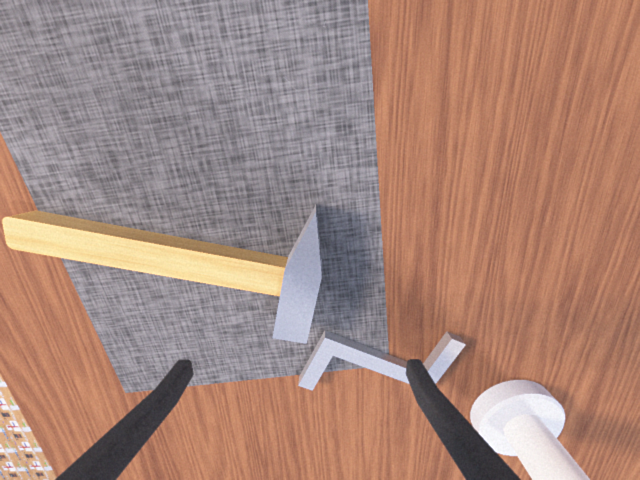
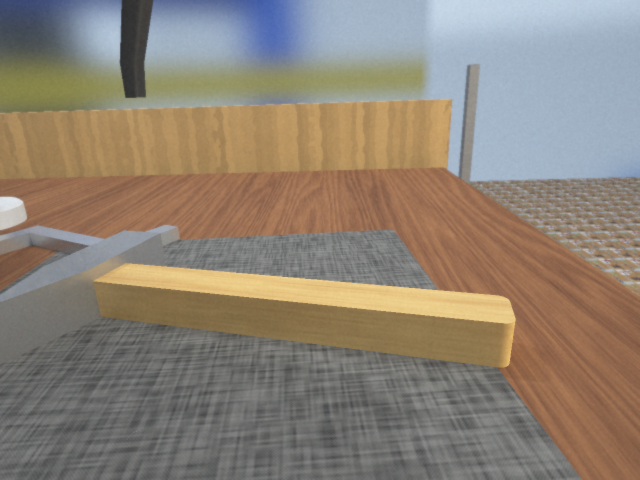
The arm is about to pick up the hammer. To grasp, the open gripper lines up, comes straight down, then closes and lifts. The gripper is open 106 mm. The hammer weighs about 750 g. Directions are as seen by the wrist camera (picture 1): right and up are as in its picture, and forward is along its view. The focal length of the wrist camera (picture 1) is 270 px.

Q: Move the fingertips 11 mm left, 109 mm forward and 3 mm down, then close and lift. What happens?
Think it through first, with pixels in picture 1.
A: Open fingertips: [237, 313] and [354, 313]
Their height above the table: 18 mm
Way in: clear.
The fingers overlap it by 13 mm from their tips.
Width at the pads: 32 mm
Once gripped, the pads press on it about 10° from head-on.
Weight: about 750 g
Center of mass: [284, 281], 31 mm horizontally from the middle of where it's gripped
That's more twist than the pads can resist.
Answer: It swings in the fingers, since they grip too far from its center of mass.

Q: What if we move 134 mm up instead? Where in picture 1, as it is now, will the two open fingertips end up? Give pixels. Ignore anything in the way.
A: [192, 97] and [406, 97]

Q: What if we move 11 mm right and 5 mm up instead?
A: [215, 358] and [429, 358]

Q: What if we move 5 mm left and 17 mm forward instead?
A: [197, 353] and [387, 353]

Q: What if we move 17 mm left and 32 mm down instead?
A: [157, 433] and [371, 432]
